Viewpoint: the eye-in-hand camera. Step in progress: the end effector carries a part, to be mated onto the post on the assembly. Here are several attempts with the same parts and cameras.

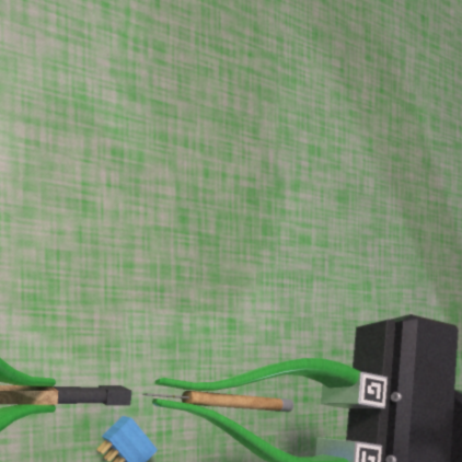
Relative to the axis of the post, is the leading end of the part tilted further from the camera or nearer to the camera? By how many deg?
Further, 4°
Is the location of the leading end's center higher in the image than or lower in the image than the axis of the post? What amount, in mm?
Lower, 1.2 mm
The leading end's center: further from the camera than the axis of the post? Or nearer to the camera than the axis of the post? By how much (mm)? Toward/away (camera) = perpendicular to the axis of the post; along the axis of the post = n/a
Nearer, 0.9 mm
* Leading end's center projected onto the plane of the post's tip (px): (145, 396)
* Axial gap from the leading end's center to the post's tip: 10.5 mm

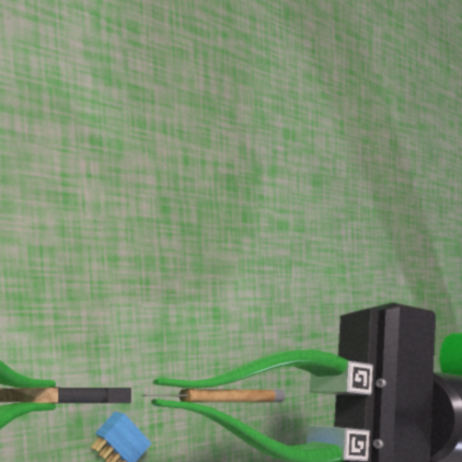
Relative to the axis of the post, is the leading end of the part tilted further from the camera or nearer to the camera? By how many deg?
0°
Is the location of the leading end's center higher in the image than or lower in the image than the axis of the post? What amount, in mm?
0.0 mm
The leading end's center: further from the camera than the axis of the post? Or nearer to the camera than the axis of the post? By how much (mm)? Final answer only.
0.0 mm
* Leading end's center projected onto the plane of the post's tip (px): (144, 395)
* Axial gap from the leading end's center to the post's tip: 10.3 mm

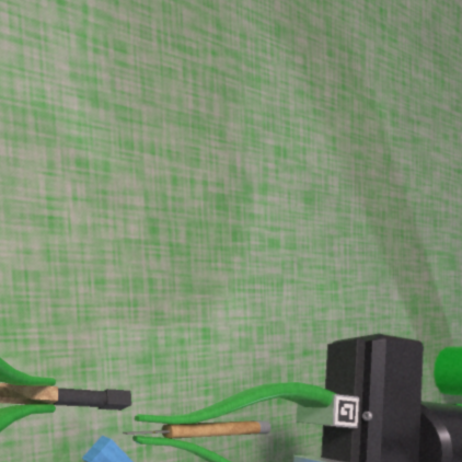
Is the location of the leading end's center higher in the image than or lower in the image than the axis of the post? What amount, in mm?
Higher, 15.7 mm
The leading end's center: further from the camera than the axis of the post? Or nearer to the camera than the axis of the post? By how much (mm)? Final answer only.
Nearer, 2.8 mm
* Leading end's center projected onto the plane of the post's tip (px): (126, 400)
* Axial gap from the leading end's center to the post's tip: 0.4 mm

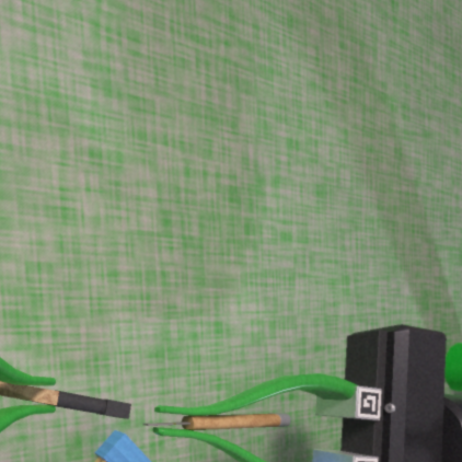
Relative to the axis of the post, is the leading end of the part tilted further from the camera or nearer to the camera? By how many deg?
Further, 1°
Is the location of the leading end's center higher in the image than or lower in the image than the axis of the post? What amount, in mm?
Higher, 6.7 mm
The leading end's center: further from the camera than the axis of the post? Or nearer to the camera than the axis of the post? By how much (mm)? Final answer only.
Further, 5.5 mm
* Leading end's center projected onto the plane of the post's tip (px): (139, 410)
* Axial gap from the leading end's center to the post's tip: 8.1 mm
